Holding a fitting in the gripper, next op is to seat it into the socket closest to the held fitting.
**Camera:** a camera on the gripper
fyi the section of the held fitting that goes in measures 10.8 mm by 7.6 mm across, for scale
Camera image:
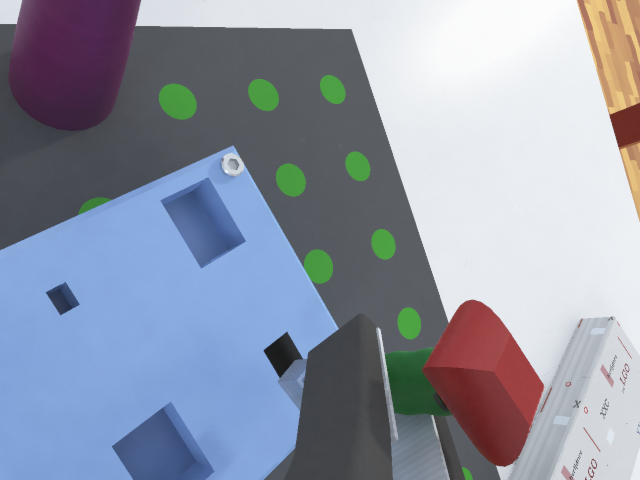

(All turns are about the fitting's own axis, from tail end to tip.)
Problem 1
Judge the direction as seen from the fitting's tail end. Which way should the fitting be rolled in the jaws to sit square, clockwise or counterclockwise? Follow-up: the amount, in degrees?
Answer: 12 degrees counterclockwise
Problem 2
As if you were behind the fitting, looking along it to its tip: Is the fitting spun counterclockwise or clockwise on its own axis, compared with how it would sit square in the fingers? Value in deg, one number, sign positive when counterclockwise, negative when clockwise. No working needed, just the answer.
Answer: -12
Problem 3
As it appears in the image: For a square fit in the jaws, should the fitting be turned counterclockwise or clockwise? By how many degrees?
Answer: 12 degrees counterclockwise
